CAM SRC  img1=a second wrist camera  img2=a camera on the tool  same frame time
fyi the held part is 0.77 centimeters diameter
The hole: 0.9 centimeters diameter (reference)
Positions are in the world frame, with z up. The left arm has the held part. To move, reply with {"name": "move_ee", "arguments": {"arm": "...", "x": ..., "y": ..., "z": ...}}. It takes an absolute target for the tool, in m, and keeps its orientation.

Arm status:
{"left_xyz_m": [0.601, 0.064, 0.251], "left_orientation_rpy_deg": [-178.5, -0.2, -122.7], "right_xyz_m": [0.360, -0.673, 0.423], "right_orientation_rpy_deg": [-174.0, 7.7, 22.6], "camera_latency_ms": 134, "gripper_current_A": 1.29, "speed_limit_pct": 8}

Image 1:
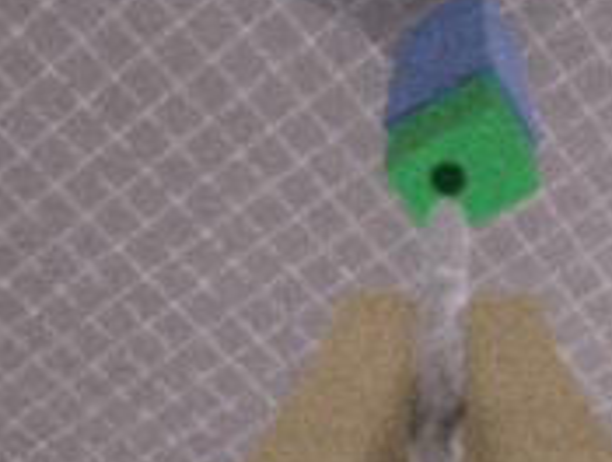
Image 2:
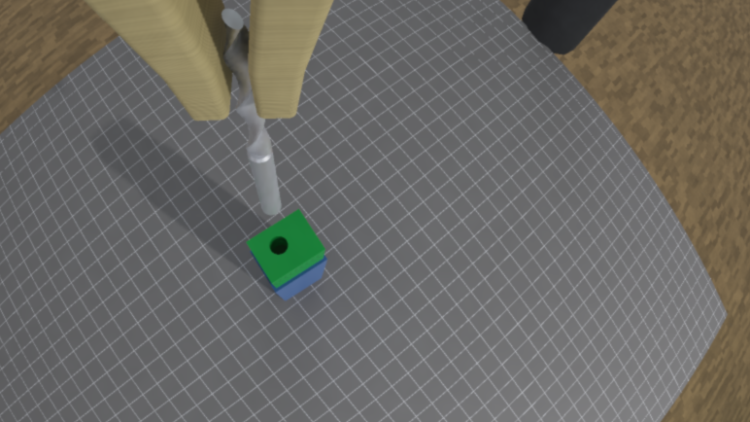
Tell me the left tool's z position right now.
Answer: 0.251 m
